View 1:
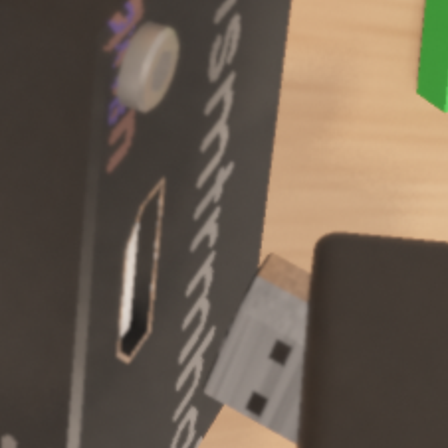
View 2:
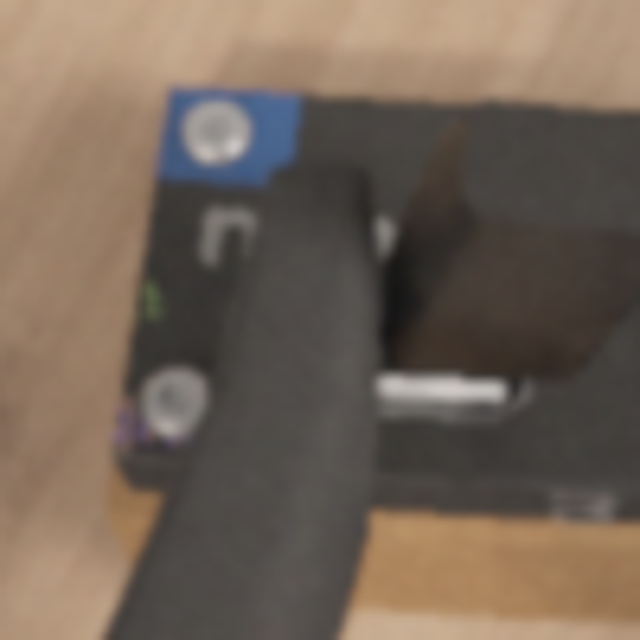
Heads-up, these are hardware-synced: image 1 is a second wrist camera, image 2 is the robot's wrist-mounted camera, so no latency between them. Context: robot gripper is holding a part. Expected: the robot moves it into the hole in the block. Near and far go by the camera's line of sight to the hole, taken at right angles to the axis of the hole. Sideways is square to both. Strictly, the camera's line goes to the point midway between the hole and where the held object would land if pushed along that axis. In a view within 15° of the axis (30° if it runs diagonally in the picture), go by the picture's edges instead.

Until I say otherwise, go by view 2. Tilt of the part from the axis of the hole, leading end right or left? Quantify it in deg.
left, 13°
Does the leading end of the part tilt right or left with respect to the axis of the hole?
left
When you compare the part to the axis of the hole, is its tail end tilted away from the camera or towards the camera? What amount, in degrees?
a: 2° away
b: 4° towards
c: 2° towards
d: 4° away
c
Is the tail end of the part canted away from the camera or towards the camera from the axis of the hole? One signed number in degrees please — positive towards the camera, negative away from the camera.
2
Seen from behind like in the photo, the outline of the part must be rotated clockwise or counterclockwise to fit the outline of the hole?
clockwise
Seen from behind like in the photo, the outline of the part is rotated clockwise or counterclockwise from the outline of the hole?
counterclockwise
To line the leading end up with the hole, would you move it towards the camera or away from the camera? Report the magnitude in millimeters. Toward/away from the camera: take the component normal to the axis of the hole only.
away, 0.3 mm
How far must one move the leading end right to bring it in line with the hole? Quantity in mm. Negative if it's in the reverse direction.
-1.8
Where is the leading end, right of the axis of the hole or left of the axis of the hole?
right
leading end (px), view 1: (231, 330)
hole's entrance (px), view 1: (139, 279)
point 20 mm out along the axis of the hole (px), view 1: (385, 365)
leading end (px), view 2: (455, 356)
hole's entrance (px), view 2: (437, 385)
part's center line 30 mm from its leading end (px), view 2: (543, 217)
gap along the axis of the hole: 7.8 mm
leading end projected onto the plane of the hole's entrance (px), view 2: (458, 386)
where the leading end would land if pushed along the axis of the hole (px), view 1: (137, 297)
